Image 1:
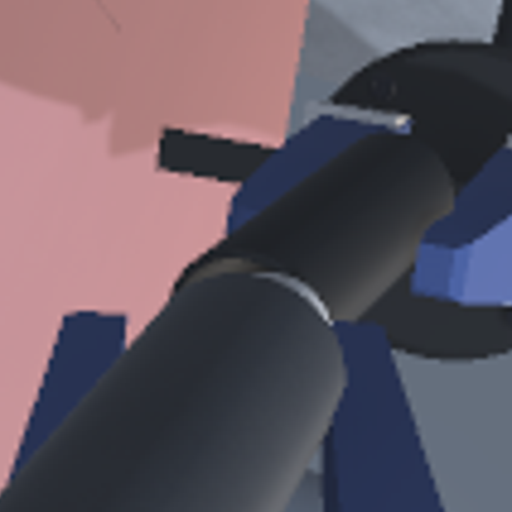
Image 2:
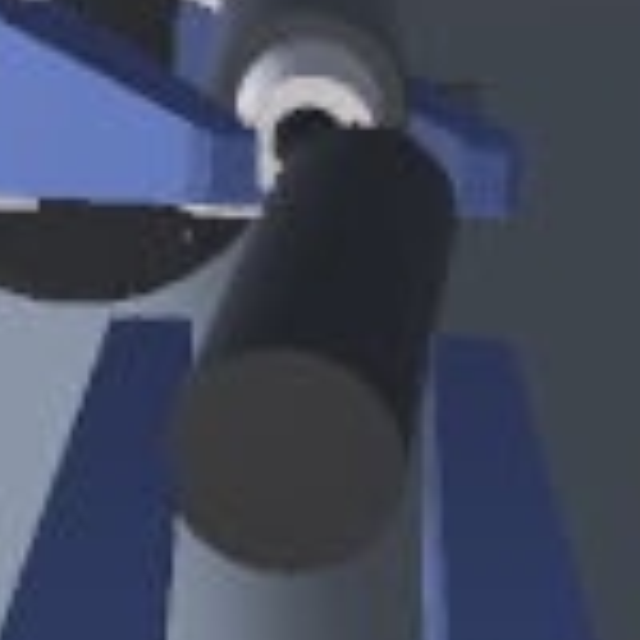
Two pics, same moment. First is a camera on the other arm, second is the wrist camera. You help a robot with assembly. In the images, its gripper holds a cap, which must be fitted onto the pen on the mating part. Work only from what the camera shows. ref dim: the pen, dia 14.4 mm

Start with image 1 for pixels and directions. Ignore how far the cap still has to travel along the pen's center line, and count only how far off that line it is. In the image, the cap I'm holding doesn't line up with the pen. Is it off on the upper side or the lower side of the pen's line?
lower
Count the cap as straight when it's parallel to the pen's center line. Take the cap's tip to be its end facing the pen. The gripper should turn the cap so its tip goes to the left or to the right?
So the tip goes to the right.
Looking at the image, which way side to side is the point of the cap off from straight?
Left
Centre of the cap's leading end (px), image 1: (239, 324)
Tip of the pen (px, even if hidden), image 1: (287, 307)
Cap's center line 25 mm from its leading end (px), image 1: (314, 260)
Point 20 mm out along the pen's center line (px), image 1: (325, 251)
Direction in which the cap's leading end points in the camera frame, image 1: [-0.32, 0.26, -0.91]
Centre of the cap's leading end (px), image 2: (363, 213)
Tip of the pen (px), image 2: (308, 164)
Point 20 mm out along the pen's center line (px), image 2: (308, 235)
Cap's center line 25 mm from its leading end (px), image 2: (333, 306)
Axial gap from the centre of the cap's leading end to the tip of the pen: 2 mm
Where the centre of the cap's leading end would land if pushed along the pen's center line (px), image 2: (363, 207)
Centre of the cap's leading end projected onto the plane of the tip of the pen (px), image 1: (235, 330)
